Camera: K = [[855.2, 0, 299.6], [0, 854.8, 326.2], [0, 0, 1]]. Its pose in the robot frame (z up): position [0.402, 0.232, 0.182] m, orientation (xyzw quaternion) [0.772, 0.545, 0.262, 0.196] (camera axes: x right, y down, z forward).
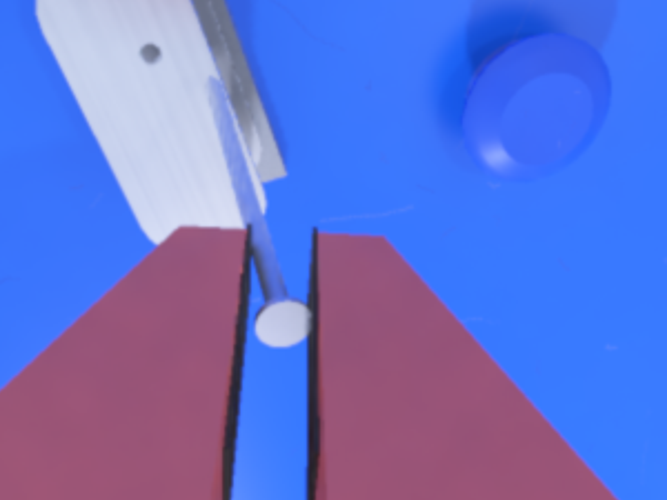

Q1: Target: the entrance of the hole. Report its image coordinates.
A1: (150, 54)

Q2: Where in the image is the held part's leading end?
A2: (210, 76)

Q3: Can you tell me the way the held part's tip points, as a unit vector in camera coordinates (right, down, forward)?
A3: [-0.20, -0.62, 0.76]

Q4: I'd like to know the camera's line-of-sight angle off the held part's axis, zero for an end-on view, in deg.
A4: 24

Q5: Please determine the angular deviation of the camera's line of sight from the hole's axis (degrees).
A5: 22

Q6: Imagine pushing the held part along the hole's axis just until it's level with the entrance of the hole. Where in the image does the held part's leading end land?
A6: (210, 57)

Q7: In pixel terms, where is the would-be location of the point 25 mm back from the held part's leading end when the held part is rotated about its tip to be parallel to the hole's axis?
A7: (209, 143)

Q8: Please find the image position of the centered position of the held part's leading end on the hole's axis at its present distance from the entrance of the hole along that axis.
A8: (147, 73)

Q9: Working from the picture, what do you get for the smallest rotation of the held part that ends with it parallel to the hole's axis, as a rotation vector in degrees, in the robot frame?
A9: [7, -2, 0]

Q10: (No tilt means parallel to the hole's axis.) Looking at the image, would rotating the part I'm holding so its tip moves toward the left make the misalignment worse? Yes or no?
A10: Yes

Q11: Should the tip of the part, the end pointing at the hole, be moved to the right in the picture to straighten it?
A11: Yes

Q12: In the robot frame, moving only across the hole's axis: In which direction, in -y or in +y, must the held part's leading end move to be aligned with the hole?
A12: -y

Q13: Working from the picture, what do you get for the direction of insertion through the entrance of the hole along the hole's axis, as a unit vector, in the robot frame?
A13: [0.00, 0.12, -0.99]
